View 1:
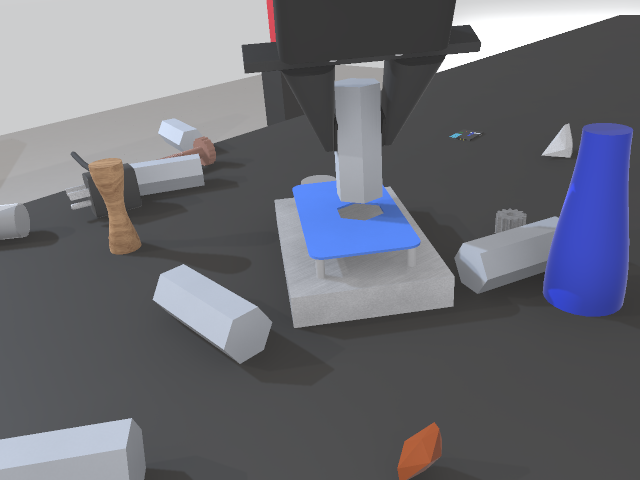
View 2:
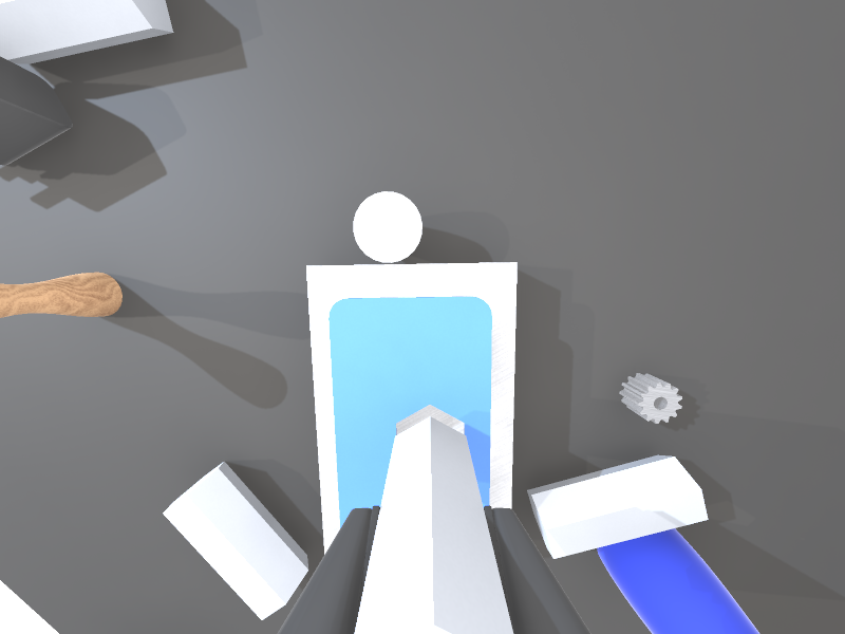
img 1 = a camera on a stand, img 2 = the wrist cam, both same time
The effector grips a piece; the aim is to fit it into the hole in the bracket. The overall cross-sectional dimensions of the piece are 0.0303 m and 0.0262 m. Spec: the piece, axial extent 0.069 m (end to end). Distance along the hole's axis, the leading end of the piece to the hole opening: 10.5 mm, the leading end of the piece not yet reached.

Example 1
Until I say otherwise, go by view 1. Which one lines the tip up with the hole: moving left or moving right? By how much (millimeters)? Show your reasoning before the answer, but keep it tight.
Tip at x=359, y=194, hole at x=360, y=210
Gap along the axis ≈ 10.5 mm
Pushed straight in, it lands at x=360, y=210
Its miss has a component of 0.1 px left
Scale that way ≈ 1.57 px/mm
Offset = 0.1 / 1.57 = 0.1 mm
So: right, 0.1 mm
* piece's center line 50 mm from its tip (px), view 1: x=356, y=116
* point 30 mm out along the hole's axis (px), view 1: x=358, y=165
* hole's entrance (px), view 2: x=430, y=442
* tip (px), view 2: x=430, y=455
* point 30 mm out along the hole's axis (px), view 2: x=431, y=492
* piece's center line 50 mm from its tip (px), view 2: x=432, y=586
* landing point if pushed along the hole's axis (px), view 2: x=430, y=440
